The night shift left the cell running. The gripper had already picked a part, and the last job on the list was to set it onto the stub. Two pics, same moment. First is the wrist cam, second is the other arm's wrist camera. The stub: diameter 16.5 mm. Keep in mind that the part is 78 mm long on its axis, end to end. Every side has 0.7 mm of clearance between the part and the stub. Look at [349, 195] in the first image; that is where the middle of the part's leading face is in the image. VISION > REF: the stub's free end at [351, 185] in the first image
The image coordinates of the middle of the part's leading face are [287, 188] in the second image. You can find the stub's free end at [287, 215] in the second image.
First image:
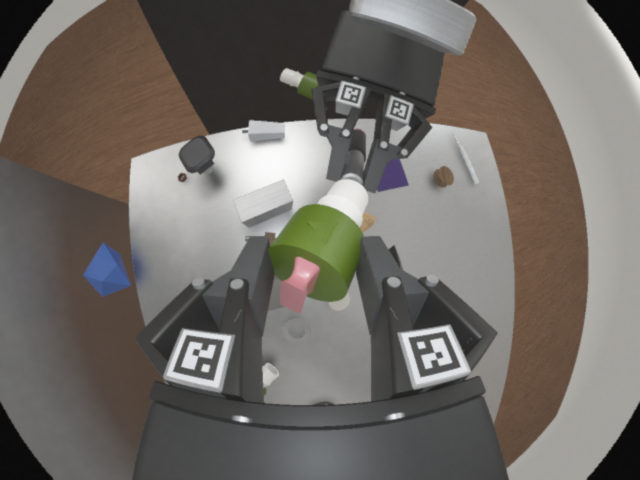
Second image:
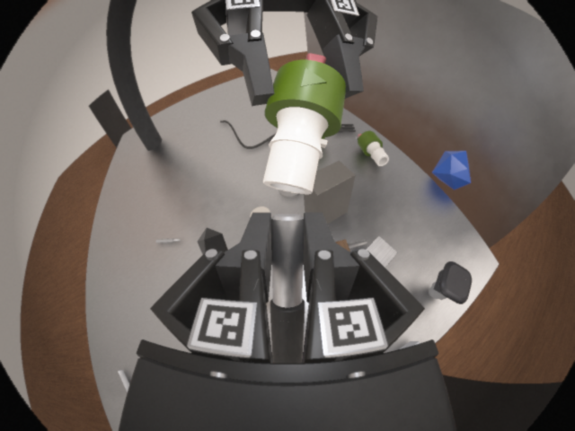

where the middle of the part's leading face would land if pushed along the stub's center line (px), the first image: [351, 185]
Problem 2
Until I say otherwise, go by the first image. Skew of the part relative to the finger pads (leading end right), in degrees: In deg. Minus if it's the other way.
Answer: +25
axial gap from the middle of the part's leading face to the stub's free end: 13.5 mm
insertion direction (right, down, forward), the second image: [0.00, 0.99, 0.11]
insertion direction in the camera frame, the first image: [0.18, -0.69, 0.70]
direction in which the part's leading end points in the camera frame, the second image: [-0.21, 0.98, -0.02]
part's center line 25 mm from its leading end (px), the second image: [297, 142]
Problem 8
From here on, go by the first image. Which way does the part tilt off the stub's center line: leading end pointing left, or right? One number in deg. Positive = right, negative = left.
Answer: +13
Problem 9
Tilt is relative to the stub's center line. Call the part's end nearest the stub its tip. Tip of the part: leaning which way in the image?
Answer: Right
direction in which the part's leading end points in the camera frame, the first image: [0.40, -0.69, 0.60]
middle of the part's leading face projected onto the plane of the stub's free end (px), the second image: [287, 215]
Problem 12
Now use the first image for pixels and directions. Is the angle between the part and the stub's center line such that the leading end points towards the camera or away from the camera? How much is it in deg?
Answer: 5 deg towards
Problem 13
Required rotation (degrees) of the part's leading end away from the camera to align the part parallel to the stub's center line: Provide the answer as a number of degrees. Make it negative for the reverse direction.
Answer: +5
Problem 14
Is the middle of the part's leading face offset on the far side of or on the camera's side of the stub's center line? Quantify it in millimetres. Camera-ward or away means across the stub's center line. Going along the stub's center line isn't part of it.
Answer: 0.3 mm to the far side
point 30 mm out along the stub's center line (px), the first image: [347, 210]
